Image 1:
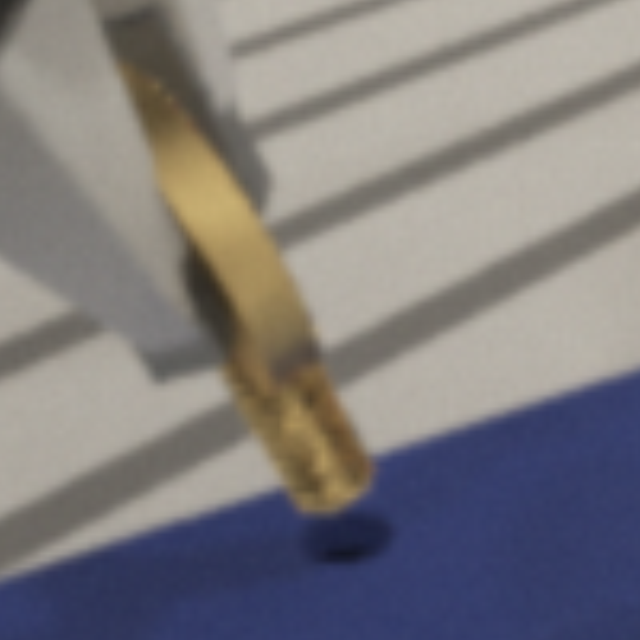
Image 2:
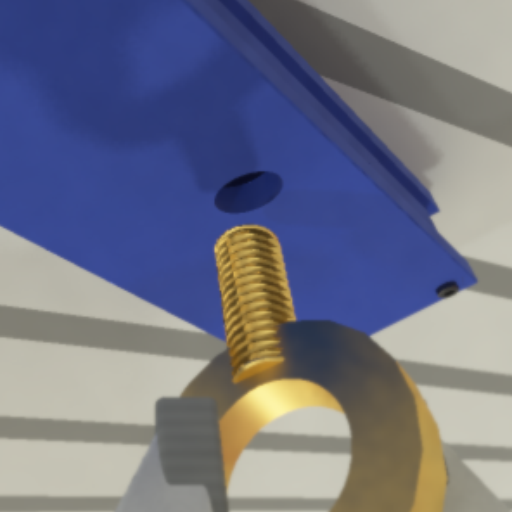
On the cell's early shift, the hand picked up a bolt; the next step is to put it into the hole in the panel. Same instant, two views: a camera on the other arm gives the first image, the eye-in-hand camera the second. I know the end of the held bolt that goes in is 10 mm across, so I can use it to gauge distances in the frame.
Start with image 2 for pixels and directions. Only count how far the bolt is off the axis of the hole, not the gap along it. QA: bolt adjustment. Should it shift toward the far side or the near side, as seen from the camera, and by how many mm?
Far side, 0.9 mm

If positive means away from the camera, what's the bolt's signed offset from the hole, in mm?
-0.9 mm

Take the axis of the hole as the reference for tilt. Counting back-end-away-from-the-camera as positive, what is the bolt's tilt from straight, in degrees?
-19.6 degrees

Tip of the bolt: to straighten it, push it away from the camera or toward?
Toward

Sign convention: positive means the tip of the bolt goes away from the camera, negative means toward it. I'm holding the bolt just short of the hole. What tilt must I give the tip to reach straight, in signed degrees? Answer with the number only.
-19.6

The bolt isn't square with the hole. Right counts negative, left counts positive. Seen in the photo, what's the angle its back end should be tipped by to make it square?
-7.3°

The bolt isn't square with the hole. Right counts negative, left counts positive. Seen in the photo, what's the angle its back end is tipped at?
7.3°

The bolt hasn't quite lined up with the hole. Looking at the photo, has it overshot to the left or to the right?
It has overshot to the left.

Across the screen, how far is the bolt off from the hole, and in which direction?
3.1 mm to the left

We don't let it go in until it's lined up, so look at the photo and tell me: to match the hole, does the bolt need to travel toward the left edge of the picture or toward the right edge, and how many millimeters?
Toward the right edge, 3.1 mm
